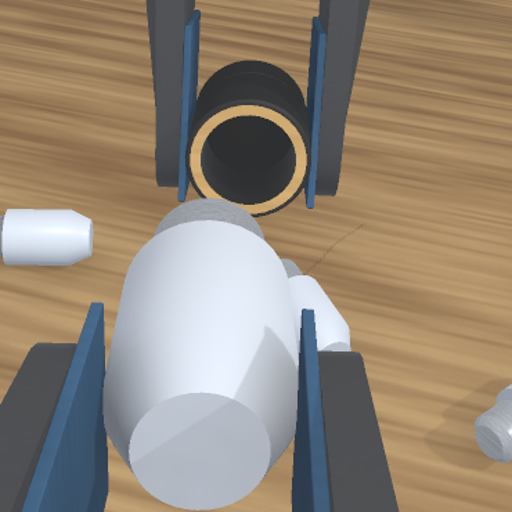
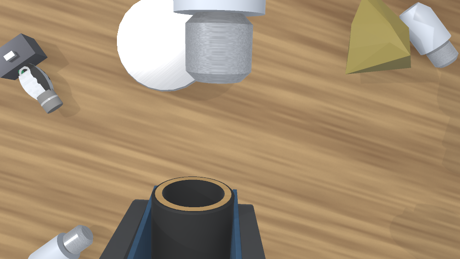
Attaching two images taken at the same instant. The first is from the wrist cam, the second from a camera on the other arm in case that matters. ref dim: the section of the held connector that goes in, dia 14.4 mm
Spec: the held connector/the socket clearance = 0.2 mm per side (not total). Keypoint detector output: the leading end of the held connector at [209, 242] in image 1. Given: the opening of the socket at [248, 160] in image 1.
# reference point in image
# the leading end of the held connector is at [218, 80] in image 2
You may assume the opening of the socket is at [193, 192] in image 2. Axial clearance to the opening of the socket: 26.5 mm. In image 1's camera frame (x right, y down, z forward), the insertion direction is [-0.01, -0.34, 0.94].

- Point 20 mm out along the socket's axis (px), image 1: [245, 213]
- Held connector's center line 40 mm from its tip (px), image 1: [200, 437]
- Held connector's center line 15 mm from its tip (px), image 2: [219, 8]
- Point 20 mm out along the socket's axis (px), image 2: [196, 109]
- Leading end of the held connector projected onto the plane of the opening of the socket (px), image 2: [212, 190]
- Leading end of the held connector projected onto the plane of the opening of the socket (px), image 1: [219, 168]

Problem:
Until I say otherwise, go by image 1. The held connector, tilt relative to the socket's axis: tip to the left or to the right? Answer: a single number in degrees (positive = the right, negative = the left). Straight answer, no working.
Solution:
-2

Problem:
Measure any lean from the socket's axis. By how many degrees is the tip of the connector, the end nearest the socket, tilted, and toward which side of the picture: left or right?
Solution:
2° to the left

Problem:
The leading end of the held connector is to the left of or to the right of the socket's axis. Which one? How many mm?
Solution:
Left, 4 mm

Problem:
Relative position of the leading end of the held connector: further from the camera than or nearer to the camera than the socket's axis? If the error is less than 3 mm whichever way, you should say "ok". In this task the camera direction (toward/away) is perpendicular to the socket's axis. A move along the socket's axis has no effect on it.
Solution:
ok

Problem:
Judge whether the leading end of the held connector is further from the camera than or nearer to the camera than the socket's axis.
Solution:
Further
